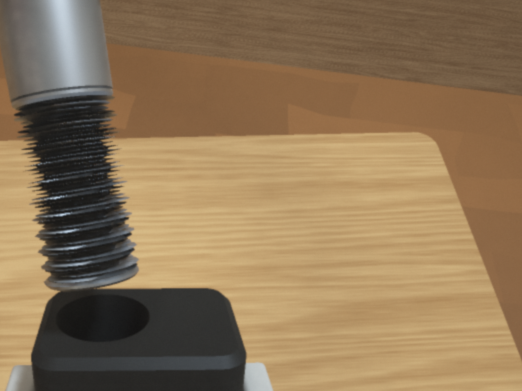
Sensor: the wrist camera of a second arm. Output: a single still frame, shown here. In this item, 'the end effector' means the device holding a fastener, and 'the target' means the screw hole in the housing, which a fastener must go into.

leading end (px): (93, 279)
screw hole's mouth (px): (102, 316)
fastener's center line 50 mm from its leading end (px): (48, 15)
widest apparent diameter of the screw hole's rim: 94 px
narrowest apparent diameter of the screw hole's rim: 47 px
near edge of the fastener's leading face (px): (91, 289)
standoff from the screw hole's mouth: 11.9 mm
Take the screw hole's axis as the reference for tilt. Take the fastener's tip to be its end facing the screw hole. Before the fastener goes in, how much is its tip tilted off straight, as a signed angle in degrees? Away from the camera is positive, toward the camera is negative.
-14°
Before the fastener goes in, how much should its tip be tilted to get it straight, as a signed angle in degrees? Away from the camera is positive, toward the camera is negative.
+14°
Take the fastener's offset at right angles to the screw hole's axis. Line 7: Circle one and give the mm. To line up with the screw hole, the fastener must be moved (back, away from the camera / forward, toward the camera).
Back, away from the camera, 5.1 mm
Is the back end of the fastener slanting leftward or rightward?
It slants leftward.
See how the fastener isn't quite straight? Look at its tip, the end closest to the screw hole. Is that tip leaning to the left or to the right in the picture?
Right
